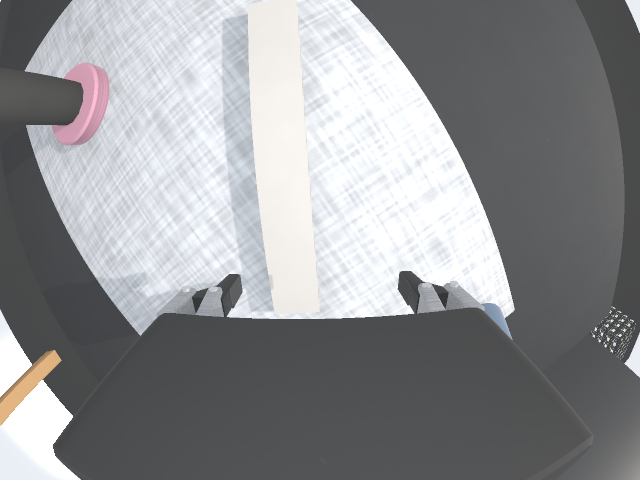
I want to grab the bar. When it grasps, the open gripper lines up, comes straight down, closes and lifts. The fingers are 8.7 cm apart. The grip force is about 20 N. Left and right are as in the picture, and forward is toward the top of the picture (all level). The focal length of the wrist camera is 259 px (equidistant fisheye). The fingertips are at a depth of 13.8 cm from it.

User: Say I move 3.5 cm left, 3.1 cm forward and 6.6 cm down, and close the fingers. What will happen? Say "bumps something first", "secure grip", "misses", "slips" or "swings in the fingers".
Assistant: secure grip

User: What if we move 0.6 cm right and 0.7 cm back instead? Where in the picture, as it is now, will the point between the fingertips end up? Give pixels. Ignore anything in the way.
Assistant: [331, 294]

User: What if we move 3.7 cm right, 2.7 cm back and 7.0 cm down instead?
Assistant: [363, 275]
